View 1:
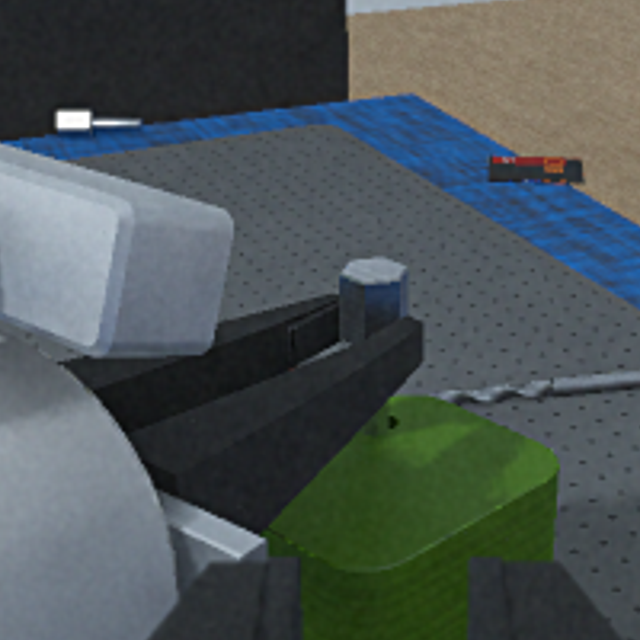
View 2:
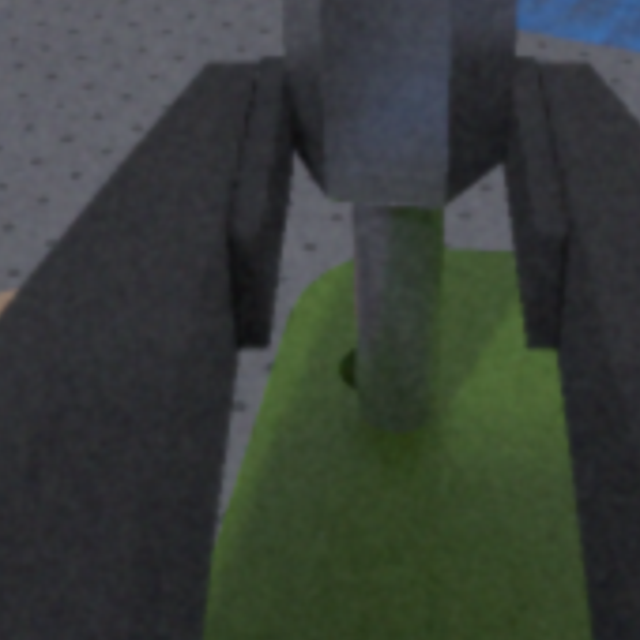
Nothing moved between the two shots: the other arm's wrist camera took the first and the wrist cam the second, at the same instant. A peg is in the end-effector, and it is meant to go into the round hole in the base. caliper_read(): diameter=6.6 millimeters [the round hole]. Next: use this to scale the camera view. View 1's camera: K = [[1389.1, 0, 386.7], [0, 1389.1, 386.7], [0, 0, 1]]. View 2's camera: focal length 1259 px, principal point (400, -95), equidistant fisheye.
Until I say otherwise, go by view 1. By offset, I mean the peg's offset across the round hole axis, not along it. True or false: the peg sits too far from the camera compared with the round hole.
False

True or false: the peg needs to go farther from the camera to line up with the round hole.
True

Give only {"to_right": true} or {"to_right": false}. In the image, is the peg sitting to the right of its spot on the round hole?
{"to_right": false}

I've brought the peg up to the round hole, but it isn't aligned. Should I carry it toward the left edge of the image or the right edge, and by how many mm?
The right edge, 2.3 mm

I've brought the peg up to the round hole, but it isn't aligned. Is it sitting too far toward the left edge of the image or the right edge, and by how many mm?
The left edge, 2.3 mm
